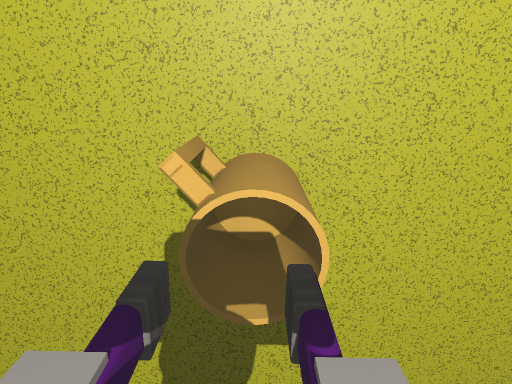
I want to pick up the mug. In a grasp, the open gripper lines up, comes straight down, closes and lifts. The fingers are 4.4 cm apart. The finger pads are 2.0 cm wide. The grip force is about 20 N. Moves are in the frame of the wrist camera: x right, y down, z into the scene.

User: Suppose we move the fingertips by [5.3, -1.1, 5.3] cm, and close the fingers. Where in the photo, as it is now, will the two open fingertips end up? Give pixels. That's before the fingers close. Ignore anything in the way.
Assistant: [293, 238] and [374, 240]

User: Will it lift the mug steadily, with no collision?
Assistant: Yes.
